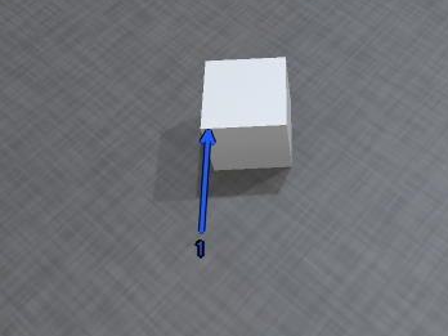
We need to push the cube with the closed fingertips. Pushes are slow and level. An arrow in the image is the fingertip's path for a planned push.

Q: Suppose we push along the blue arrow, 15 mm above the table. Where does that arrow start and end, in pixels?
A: From (201, 230) to (208, 131)

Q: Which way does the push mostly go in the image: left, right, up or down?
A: up

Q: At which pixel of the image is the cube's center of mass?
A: (249, 114)

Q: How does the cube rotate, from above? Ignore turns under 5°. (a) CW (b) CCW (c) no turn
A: a
